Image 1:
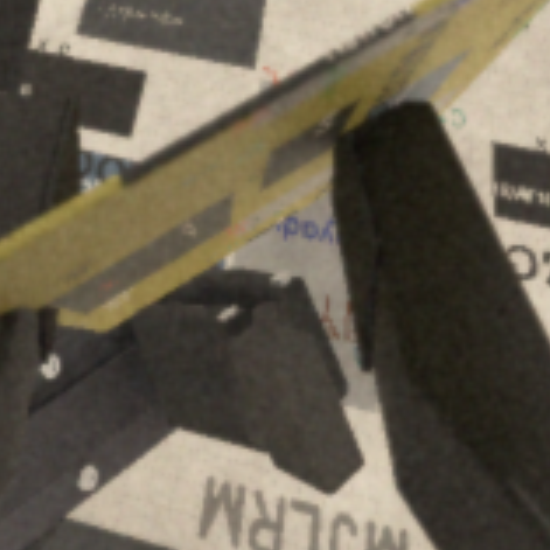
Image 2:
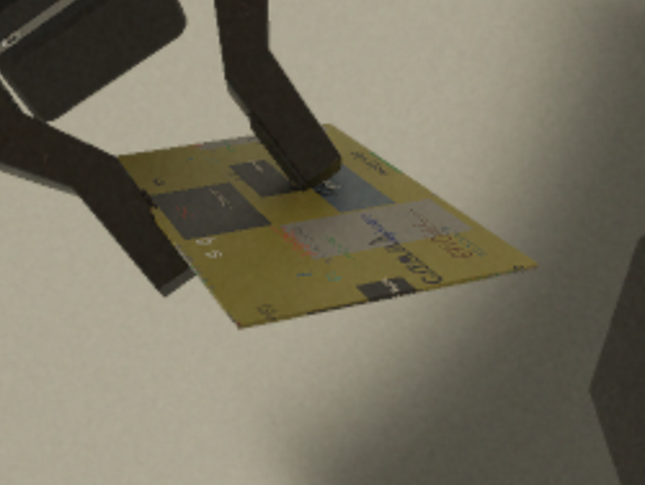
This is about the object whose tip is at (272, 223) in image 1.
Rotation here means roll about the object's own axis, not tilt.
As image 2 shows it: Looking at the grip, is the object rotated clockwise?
yes

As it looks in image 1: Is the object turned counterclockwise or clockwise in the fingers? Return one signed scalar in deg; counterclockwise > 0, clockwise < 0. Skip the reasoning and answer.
29

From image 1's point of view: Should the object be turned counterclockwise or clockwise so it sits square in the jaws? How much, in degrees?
clockwise, 29°

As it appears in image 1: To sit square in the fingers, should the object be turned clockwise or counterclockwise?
clockwise
